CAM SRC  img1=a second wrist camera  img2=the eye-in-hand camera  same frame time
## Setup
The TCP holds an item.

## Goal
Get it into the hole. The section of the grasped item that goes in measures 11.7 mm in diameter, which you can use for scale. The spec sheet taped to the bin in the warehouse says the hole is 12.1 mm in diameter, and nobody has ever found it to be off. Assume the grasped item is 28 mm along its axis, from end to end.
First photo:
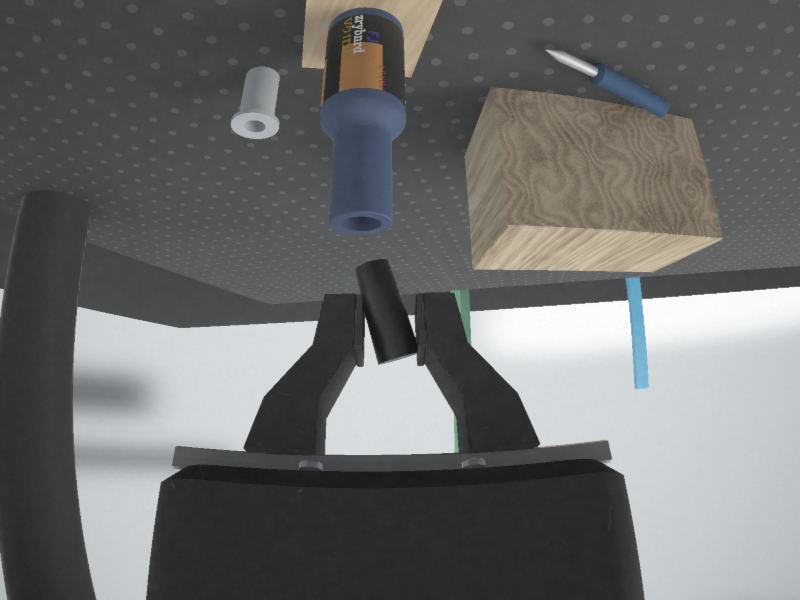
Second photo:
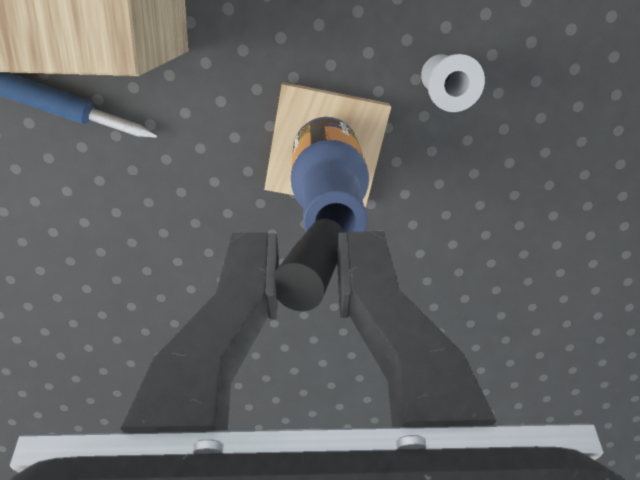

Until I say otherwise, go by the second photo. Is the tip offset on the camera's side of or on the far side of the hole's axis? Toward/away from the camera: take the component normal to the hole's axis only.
Camera's side
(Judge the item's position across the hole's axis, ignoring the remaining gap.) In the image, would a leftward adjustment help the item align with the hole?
No
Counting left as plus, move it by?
-3 mm
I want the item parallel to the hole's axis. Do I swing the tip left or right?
Left
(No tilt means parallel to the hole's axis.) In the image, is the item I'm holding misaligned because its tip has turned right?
Yes
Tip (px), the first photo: (371, 265)
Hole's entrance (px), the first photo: (361, 224)
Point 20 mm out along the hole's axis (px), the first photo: (360, 289)
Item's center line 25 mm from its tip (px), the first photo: (396, 348)
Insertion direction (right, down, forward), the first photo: [-0.02, -0.98, 0.19]
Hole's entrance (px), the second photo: (335, 221)
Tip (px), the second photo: (326, 236)
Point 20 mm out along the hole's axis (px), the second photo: (339, 252)
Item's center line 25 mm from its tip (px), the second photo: (301, 281)
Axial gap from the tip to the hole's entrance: 13 mm
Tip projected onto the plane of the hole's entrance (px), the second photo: (324, 218)
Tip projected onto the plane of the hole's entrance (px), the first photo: (371, 225)
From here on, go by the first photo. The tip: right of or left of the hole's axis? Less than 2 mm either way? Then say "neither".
Right
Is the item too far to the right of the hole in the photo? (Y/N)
Y
